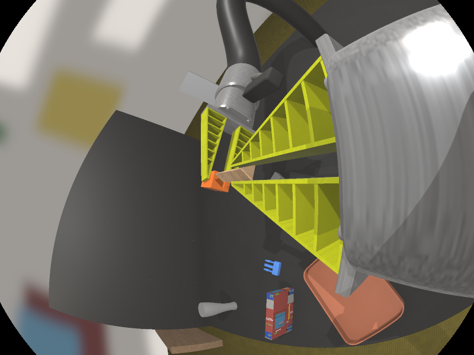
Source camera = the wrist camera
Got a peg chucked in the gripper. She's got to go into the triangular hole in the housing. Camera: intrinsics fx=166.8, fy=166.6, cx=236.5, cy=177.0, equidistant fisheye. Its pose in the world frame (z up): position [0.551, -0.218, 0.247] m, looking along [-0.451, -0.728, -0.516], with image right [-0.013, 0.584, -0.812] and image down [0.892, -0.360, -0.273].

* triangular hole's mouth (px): [221, 181]
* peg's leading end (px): [221, 175]
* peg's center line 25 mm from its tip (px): [230, 174]
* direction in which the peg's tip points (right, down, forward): [-0.41, 0.03, 0.91]
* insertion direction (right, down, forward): [-0.51, 0.02, 0.86]
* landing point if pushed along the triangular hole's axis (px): [218, 175]

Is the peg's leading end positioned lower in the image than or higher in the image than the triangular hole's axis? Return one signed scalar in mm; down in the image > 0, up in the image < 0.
-6.3

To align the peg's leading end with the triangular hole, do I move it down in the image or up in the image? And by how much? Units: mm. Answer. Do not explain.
6.3 mm down

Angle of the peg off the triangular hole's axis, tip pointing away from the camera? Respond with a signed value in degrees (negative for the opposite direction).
7

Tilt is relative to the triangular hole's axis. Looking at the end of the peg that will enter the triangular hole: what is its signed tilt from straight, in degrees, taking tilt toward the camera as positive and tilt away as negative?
-7°

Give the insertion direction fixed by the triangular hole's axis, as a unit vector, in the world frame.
[-0.36, -0.93, -0.03]

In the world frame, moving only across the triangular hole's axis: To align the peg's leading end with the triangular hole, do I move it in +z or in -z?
-z

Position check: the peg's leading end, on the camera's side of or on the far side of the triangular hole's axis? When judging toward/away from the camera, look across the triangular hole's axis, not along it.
camera's side

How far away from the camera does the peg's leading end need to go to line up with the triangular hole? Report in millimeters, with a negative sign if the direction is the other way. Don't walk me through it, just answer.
4.0

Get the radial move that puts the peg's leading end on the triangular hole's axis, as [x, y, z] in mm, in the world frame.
[4.6, -1.6, -5.8]
